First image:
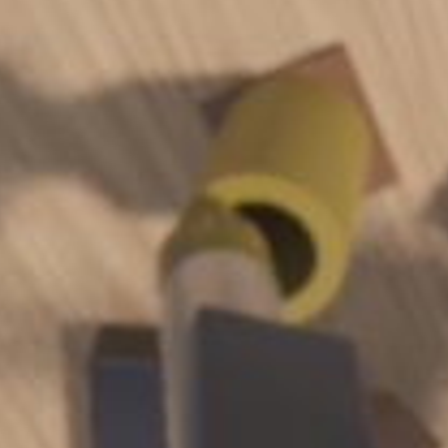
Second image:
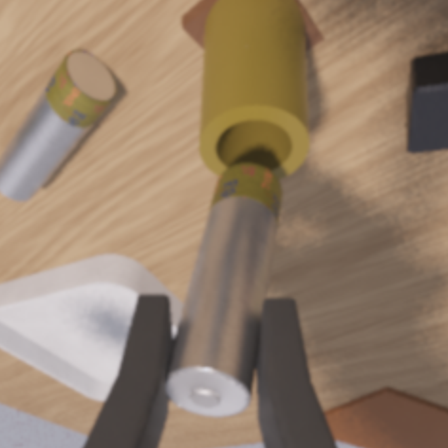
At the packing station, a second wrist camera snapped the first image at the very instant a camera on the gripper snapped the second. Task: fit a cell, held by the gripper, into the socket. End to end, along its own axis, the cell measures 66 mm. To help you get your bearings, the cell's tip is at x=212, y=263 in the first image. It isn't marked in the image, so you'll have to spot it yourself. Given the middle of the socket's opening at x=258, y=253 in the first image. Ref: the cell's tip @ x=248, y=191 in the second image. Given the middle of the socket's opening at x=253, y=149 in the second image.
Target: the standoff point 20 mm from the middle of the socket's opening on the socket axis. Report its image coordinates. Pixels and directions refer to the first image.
x=236, y=318

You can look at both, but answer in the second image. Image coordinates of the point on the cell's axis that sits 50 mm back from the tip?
x=218, y=336

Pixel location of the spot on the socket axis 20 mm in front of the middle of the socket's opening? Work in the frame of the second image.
x=253, y=212

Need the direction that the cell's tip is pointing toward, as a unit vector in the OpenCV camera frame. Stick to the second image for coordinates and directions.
[0.18, -0.81, 0.56]

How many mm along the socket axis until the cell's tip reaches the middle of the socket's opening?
8.7 mm

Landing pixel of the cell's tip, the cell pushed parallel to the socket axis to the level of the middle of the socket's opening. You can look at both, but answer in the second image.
x=249, y=166

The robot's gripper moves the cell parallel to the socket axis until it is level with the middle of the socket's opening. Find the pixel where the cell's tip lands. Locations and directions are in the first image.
x=223, y=236

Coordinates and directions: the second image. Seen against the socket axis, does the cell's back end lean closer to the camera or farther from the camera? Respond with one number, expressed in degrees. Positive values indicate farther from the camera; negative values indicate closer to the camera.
-15

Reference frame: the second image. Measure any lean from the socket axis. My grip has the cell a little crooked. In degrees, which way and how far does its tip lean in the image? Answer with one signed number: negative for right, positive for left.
-7°

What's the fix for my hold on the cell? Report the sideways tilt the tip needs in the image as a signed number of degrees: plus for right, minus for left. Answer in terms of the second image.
-7°

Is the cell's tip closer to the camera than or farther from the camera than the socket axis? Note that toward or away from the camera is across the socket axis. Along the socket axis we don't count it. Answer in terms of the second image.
farther
